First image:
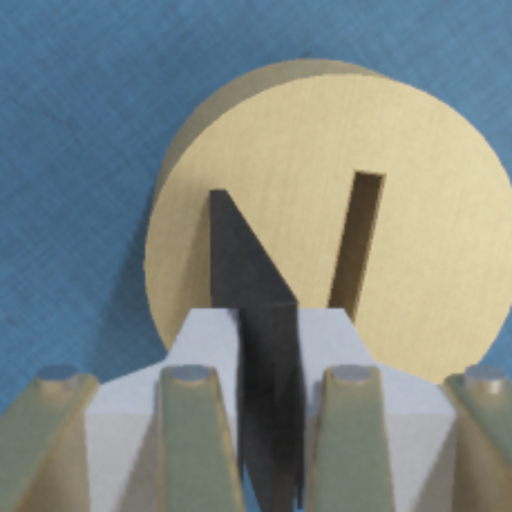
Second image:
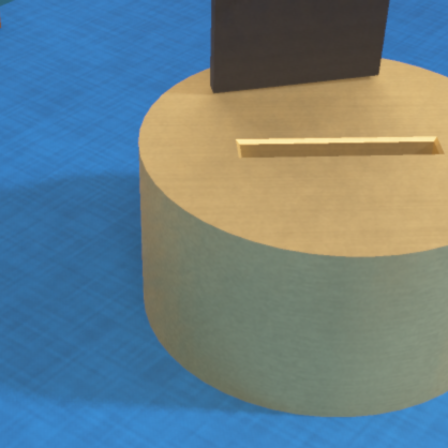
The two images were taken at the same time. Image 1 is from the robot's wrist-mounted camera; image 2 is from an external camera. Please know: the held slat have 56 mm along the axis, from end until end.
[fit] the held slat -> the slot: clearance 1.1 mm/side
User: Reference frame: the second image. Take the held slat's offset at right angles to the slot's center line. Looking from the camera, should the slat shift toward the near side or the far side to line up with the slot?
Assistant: Near side
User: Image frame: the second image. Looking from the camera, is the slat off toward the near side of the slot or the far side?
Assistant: Far side
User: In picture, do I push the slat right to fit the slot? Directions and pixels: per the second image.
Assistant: Yes
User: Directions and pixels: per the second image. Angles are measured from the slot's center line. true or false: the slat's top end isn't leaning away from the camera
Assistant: true
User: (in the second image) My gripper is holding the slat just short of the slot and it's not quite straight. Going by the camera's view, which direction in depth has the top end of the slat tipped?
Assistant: Toward the camera
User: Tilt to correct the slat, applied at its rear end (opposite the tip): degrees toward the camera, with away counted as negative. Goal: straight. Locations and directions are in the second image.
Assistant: -7°
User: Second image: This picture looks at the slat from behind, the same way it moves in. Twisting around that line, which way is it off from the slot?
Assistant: Counterclockwise.
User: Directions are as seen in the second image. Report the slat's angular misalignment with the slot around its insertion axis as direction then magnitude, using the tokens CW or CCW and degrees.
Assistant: CCW 9
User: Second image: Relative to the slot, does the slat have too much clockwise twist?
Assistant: No.
